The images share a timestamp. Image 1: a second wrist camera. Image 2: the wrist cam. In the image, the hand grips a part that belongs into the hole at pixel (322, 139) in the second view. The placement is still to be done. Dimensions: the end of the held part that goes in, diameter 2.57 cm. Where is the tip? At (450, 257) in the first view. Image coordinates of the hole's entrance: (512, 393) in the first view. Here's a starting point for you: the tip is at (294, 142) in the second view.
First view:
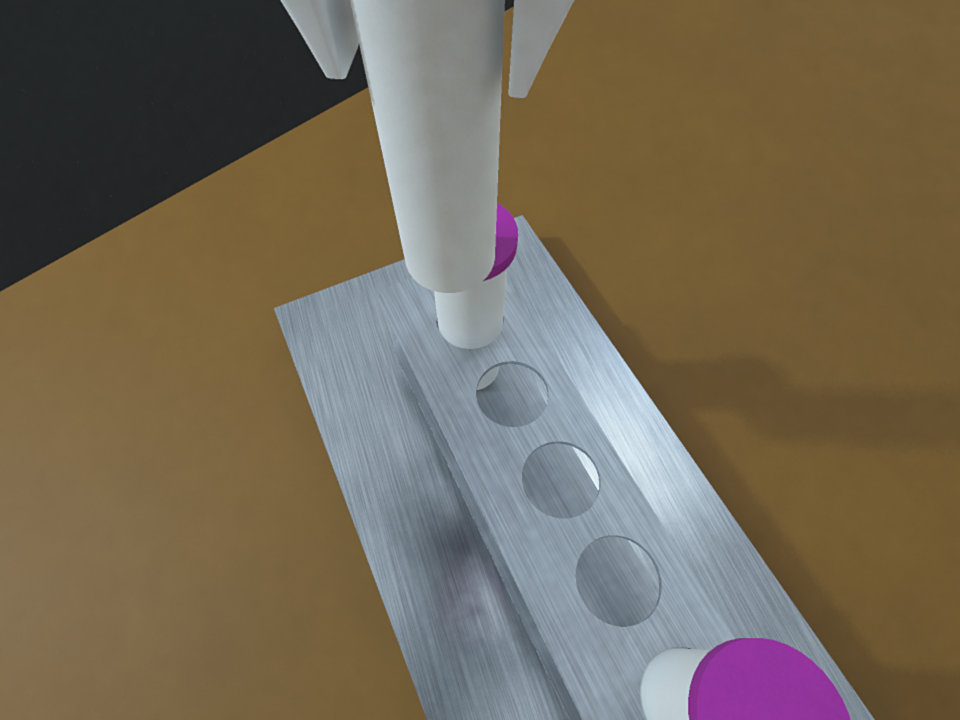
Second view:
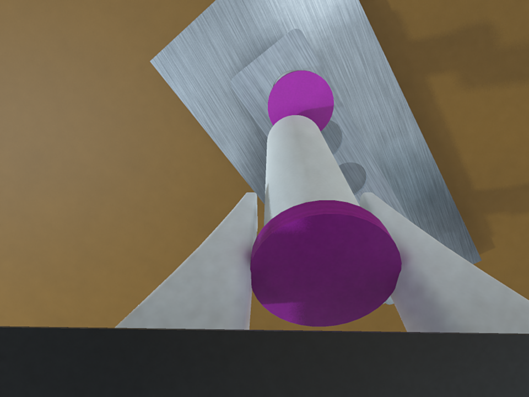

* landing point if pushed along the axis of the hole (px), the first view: (456, 351)
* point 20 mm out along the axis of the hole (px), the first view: (515, 368)
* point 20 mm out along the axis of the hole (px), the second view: (327, 148)
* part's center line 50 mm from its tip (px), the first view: (437, 105)
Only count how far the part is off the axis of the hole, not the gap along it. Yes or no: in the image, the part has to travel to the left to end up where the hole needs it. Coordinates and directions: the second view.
No
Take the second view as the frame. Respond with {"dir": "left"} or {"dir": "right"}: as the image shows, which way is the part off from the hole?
{"dir": "left"}
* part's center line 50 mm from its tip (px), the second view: (304, 190)
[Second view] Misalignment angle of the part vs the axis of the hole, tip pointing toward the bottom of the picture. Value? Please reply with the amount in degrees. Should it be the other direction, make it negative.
-2
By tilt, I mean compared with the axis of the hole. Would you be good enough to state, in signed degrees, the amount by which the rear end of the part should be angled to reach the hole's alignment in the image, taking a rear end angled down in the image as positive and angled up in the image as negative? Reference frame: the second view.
-2°
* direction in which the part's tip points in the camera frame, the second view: [0.03, -0.49, 0.87]
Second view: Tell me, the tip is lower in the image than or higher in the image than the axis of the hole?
higher
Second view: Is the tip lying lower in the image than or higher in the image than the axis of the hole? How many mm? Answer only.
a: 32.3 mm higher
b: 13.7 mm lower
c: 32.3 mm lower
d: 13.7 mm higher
d
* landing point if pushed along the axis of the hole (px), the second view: (288, 118)
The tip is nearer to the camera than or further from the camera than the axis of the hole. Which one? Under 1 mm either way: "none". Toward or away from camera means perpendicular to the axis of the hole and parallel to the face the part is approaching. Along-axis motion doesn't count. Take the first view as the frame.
further
